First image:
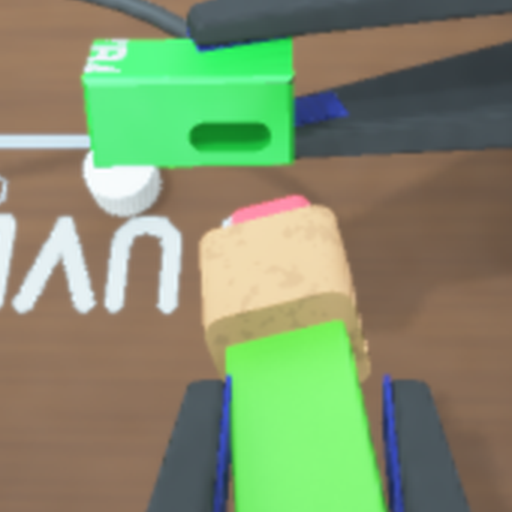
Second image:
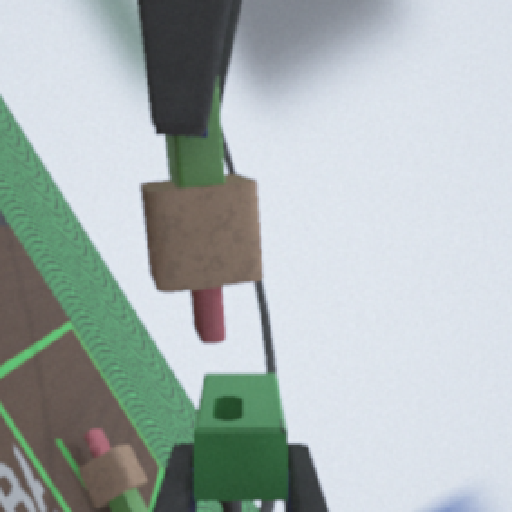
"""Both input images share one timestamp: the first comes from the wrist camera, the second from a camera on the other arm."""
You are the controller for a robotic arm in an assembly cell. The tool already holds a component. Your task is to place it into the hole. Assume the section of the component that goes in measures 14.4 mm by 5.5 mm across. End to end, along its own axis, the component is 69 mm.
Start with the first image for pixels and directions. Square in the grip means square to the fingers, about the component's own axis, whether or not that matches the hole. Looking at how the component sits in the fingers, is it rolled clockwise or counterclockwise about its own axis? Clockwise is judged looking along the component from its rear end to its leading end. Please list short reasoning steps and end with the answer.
Across its leading end, its midline runs from (232, 223) to (308, 204)
Square in the fingers, that would run from (231, 216) to (309, 210)
So it's rolled about 12° counterclockwise
Final answer: Counterclockwise
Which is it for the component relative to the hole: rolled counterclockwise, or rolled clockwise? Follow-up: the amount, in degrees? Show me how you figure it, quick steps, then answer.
Across its leading end, its midline runs from (232, 223) to (308, 204)
Matched to the hole, that would run from (231, 216) to (309, 210)
So it's rolled about 13° counterclockwise
Final answer: 13° counterclockwise
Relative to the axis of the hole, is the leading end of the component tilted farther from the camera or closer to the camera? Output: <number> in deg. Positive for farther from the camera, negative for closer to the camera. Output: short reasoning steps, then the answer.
If it were straight, the component would be seen about 37° from end-on
It's seen about 41° from end-on
Its rear end leans 41 - 37 = 4° farther from the camera, so its leading end points closer to the camera
Final answer: -4
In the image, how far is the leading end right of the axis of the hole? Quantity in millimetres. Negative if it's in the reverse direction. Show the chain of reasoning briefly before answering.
Leading end at (270, 213), hole at (230, 137)
Gap along the axis ≈ 19.0 mm
Pushed straight in, it lands at (270, 153)
Its miss has a component of 40.6 px right
Scale that way ≈ 5.31 px/mm
Offset = 40.6 / 5.31 = 7.6 mm
Final answer: 7.6
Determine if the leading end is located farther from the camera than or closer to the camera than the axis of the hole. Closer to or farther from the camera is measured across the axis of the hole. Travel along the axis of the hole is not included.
Farther
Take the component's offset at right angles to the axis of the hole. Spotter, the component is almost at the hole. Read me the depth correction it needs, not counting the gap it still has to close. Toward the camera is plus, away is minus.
+3.4 mm
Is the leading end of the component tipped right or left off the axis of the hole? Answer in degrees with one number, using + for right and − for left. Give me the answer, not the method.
-5
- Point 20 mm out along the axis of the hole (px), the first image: (226, 200)
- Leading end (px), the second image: (209, 333)
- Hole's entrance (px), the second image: (228, 407)
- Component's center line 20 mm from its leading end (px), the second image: (201, 239)
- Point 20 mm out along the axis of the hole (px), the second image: (228, 320)
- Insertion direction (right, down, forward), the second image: [0.00, 0.99, 0.15]
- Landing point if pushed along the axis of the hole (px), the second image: (210, 420)
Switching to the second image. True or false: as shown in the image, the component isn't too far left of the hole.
False
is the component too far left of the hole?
yes
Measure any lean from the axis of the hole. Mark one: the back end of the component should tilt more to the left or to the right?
right
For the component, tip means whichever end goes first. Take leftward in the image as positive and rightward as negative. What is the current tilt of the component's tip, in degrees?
-4°
